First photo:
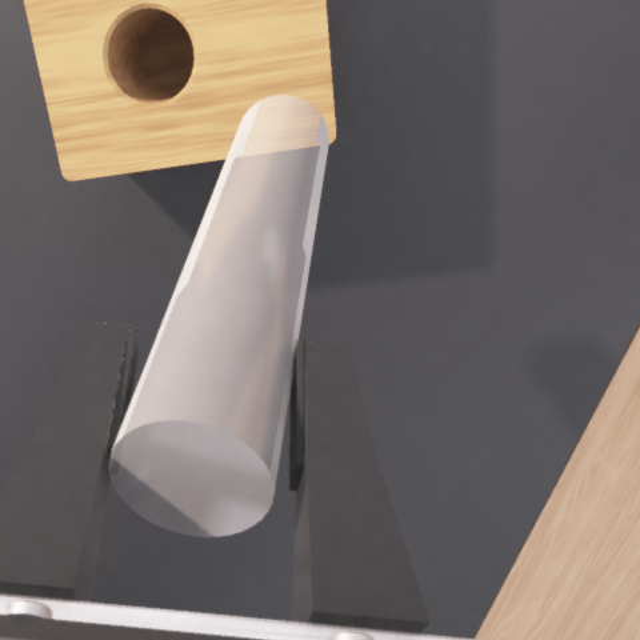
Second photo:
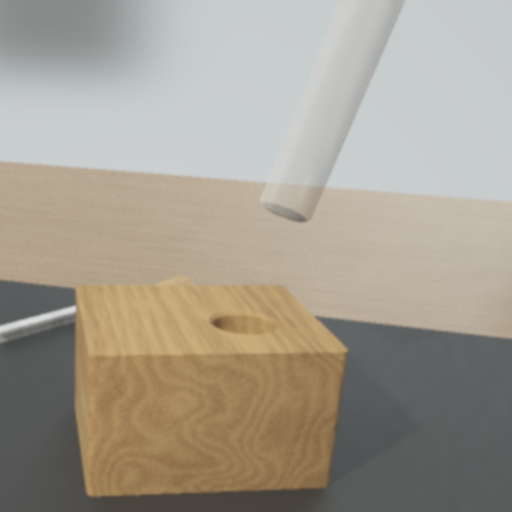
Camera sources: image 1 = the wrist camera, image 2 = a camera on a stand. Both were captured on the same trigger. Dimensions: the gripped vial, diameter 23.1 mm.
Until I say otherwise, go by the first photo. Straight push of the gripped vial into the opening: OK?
No. Swing the gripped vial's rear end 4.7° right and 15.8° up in the image, pivoting on its tip. Shift the gripped vial 40.3 mm left and 18.3 mm up in the image. Then guide it straight in.
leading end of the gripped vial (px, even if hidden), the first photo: (283, 139)
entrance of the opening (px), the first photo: (149, 57)
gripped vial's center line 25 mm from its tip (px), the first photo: (271, 182)
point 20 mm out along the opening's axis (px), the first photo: (137, 58)
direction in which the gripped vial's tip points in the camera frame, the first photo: [0.19, -0.64, 0.75]
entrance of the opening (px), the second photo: (244, 322)
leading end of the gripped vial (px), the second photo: (284, 212)
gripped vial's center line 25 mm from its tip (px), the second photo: (307, 156)
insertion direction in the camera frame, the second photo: [-0.04, 0.93, 0.37]
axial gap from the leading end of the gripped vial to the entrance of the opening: 37.2 mm
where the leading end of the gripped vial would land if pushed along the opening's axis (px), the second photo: (275, 294)
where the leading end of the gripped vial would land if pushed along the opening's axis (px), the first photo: (285, 124)
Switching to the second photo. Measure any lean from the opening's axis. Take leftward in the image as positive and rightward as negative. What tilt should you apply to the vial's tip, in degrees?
-16.3°
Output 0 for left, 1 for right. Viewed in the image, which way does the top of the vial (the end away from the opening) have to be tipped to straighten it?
0
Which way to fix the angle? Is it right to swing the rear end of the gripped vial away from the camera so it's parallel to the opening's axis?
yes
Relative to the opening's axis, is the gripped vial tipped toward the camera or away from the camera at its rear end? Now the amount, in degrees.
2.4° toward
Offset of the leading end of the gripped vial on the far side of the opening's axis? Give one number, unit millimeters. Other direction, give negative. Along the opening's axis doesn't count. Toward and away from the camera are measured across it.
+42.5
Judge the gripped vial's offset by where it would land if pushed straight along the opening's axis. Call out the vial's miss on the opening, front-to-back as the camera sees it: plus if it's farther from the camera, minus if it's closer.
+42.5 mm
